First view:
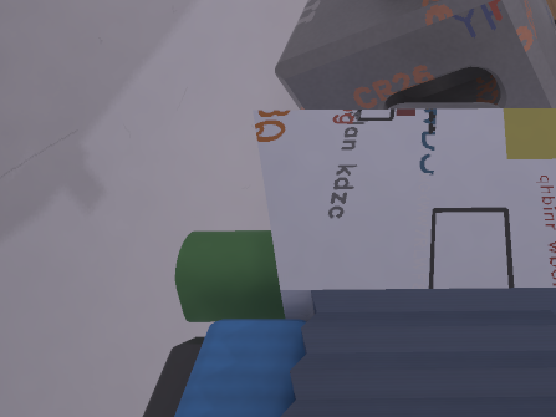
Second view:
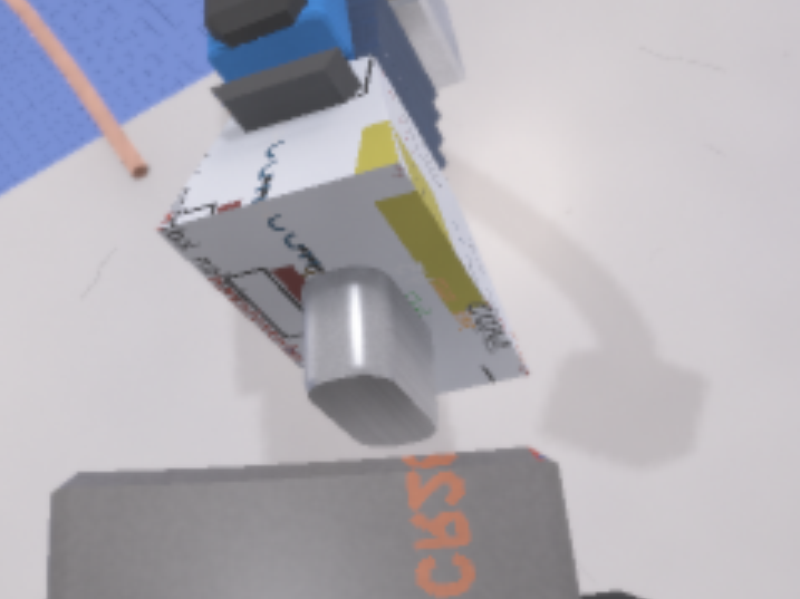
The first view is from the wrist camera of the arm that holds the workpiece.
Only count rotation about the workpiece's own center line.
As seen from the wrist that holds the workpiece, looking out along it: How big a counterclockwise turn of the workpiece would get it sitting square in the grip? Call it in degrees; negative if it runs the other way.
0
